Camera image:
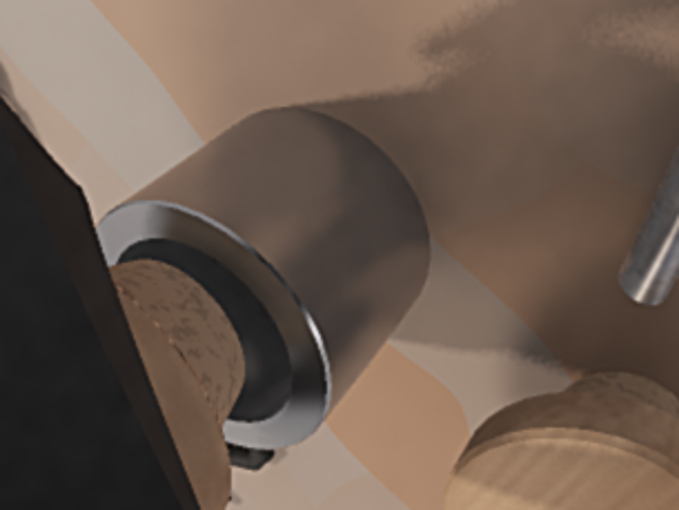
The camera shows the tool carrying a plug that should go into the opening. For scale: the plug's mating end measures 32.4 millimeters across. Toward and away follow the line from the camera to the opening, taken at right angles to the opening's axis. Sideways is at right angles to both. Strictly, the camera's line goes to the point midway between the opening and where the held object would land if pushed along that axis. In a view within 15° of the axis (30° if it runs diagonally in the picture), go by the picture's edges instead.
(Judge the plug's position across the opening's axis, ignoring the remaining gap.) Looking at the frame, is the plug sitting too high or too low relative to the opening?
Too high
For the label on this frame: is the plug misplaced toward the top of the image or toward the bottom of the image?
Top
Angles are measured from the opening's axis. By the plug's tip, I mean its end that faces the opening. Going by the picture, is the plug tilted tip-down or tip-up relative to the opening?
tip-down
